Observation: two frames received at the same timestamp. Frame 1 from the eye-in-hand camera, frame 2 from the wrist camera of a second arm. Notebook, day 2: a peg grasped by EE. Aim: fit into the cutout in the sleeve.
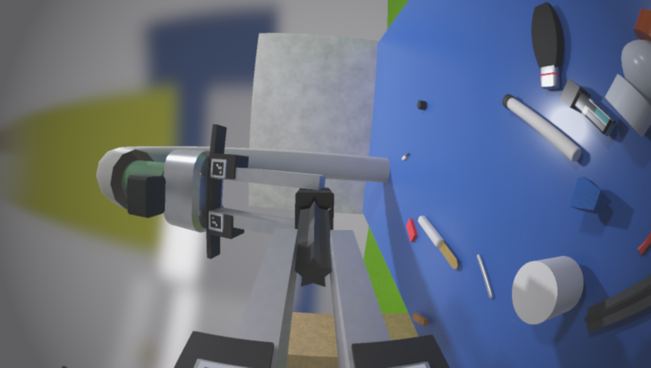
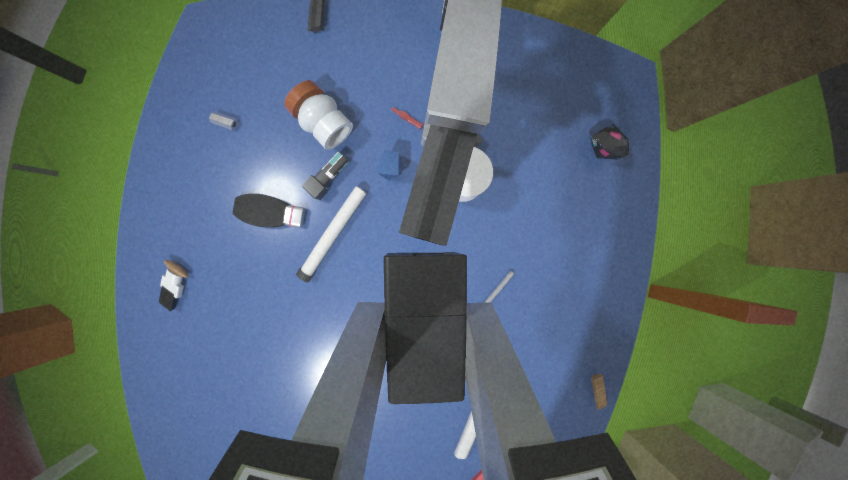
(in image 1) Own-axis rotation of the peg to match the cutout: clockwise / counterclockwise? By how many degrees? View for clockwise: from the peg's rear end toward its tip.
0°
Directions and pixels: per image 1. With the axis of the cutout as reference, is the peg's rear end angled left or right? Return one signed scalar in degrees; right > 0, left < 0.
0
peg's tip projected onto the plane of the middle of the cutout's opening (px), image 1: (314, 213)
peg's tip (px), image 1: (314, 214)
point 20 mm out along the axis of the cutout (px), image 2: (422, 200)
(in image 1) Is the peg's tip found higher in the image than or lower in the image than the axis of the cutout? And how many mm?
lower, 0.3 mm
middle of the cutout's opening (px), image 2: (423, 253)
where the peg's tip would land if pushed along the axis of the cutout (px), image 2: (424, 253)
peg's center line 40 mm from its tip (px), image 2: (451, 141)
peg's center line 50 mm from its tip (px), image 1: (313, 258)
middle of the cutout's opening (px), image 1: (314, 212)
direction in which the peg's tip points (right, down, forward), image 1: [-0.03, -0.33, 0.94]
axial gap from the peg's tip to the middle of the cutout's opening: 5.1 mm
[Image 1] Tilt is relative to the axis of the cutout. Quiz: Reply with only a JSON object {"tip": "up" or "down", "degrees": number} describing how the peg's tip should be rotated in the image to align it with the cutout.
{"tip": "down", "degrees": 16}
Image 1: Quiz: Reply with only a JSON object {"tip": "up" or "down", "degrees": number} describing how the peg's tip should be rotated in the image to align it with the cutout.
{"tip": "down", "degrees": 16}
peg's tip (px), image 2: (424, 240)
